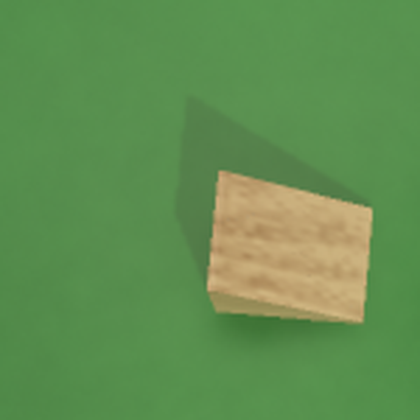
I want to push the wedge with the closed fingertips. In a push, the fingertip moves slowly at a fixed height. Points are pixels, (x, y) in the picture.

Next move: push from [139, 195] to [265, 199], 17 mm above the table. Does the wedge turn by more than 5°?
Yes.

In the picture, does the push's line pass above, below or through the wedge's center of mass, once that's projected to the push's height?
Above it

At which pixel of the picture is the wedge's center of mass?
[273, 251]

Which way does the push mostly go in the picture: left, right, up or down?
right
